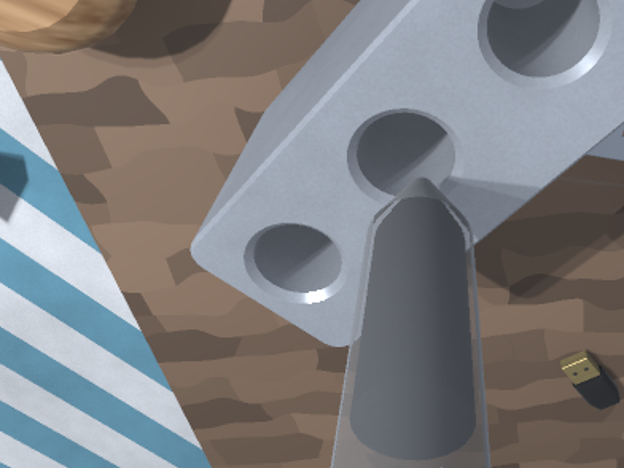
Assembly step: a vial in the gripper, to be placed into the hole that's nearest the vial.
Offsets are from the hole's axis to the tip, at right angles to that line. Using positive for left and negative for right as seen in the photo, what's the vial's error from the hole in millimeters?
-4.1 mm

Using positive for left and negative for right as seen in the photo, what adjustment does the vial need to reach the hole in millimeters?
+4.1 mm

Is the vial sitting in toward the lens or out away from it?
out

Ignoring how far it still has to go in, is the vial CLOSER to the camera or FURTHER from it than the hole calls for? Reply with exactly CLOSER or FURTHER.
FURTHER

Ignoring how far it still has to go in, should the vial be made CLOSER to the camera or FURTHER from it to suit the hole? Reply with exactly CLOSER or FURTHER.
CLOSER
